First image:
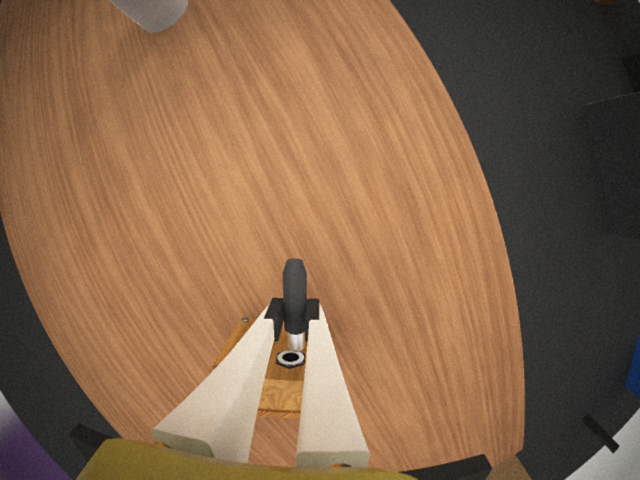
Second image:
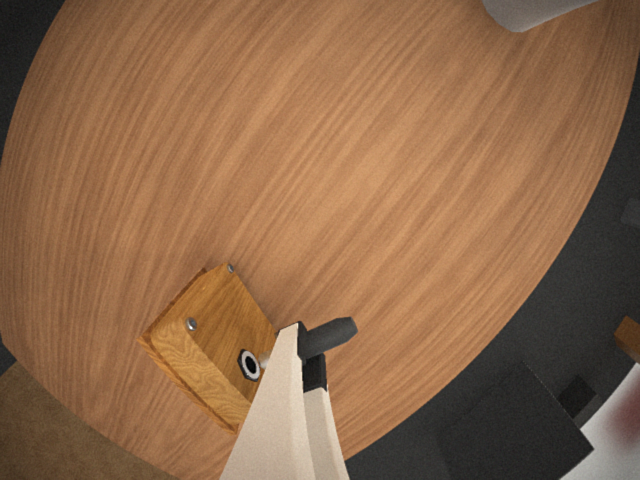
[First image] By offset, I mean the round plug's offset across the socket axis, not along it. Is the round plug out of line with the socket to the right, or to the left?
right
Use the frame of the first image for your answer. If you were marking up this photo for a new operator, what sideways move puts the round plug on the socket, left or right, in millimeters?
Left, 3.6 mm
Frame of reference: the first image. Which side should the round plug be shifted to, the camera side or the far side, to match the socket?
The camera side, 2.6 mm.
